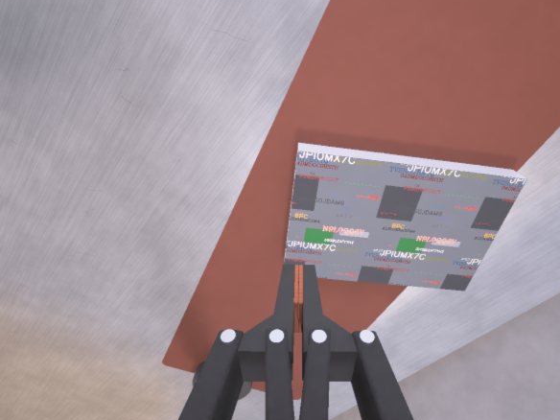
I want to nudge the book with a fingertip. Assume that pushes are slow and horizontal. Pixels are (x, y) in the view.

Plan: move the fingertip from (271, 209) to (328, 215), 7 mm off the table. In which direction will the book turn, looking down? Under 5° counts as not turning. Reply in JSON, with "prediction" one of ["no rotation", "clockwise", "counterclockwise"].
{"prediction": "no rotation"}
